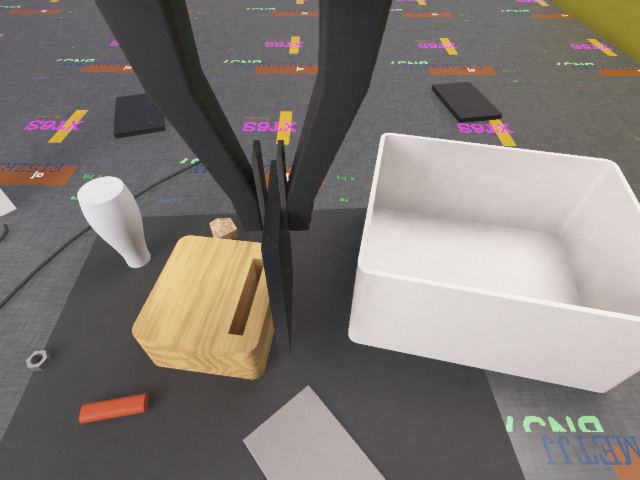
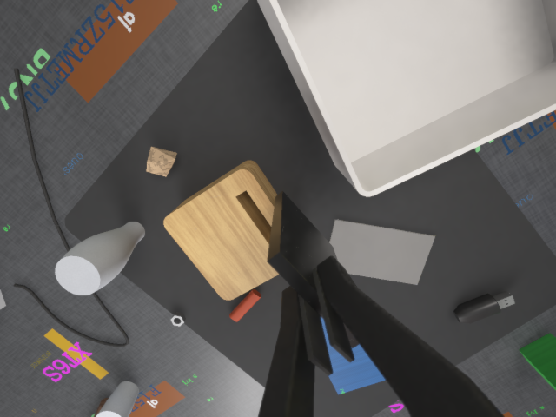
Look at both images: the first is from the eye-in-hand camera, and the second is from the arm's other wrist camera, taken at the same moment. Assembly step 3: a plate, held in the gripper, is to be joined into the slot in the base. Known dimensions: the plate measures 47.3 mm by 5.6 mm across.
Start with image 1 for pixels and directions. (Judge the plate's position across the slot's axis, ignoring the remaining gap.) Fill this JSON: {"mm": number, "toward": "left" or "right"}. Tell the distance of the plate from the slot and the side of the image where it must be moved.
{"mm": 18.1, "toward": "left"}
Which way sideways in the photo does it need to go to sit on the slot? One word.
left
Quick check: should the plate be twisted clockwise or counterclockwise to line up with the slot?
clockwise
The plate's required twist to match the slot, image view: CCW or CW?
CW
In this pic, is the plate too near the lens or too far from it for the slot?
Too near
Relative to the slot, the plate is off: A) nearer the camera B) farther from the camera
A
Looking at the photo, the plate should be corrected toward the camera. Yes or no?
No
